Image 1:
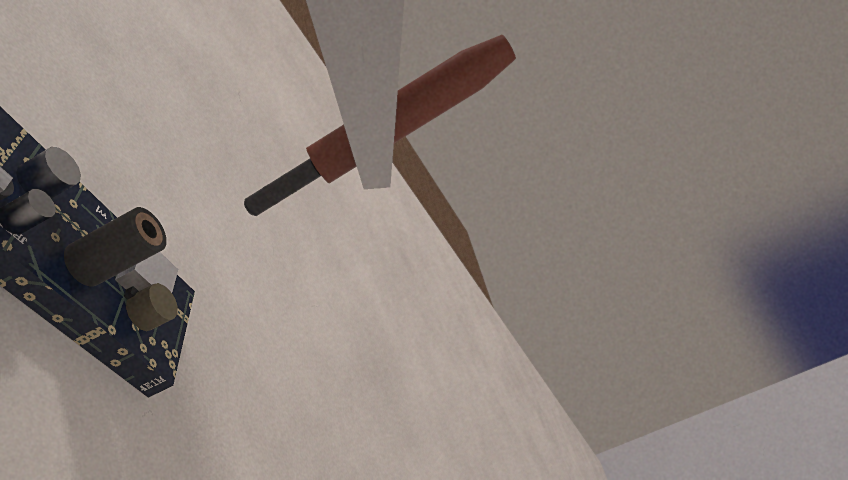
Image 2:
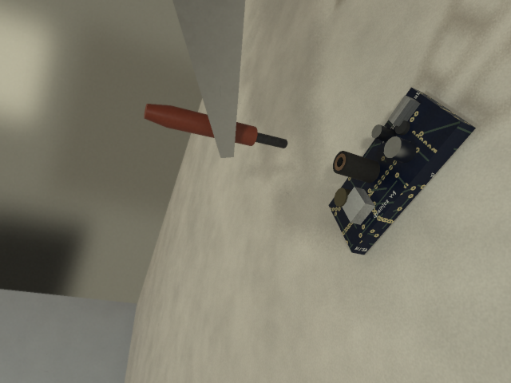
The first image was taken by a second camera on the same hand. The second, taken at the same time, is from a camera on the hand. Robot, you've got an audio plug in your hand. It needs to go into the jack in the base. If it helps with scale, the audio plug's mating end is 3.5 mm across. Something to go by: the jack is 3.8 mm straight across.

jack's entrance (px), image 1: [149, 229]
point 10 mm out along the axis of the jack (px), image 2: [317, 155]
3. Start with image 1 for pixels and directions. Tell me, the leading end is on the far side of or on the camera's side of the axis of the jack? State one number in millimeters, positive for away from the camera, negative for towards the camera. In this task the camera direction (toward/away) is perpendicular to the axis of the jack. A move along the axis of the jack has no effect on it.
-5
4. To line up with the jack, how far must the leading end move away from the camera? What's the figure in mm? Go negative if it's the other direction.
5
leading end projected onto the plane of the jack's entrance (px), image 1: [151, 260]
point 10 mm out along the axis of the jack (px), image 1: [194, 204]
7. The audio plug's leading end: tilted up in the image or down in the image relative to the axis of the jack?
down
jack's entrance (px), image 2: [340, 162]
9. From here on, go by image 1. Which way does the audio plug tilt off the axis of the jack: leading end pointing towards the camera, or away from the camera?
towards
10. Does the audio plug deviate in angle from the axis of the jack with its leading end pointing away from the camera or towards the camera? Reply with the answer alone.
towards
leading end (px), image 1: [248, 209]
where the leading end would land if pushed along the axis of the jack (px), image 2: [331, 158]
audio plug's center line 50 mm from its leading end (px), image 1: [503, 50]
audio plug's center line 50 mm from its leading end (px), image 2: [148, 111]
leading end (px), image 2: [285, 144]
